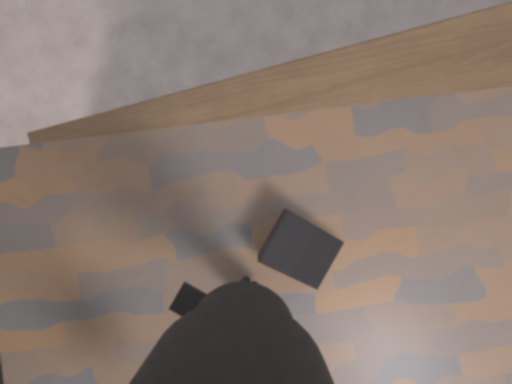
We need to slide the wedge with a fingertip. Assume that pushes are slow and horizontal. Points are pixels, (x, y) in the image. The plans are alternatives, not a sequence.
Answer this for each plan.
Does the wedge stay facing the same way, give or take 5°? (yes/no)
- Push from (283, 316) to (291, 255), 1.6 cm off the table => yes
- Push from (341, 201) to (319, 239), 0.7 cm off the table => no
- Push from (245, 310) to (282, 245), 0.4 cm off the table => no
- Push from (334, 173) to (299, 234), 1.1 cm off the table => yes
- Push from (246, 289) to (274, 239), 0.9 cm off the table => no
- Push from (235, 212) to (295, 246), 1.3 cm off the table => yes
